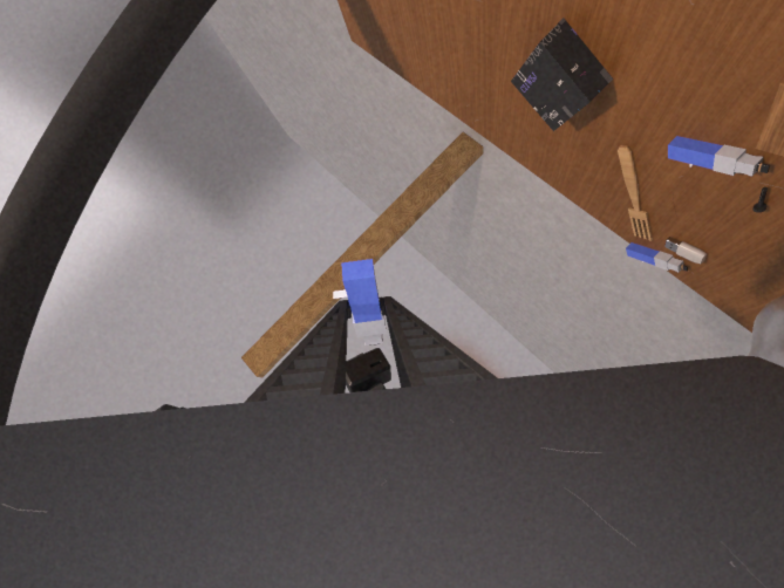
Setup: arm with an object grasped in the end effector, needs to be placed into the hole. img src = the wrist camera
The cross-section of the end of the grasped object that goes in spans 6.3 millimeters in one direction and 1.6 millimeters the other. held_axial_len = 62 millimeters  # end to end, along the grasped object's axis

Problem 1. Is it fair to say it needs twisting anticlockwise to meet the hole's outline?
Yes
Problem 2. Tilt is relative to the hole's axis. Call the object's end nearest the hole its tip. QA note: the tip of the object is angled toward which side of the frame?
Right
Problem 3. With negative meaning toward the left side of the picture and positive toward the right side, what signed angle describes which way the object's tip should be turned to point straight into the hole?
-4°
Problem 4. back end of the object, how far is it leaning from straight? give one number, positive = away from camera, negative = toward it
-5°
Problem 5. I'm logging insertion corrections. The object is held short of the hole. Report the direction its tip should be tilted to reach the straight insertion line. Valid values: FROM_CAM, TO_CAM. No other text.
TO_CAM
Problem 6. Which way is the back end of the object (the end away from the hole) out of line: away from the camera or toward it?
Toward it
